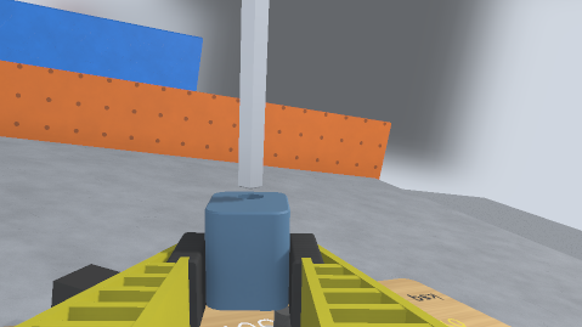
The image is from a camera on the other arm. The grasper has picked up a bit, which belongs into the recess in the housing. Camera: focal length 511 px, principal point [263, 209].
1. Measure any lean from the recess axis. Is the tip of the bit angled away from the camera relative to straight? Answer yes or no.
yes
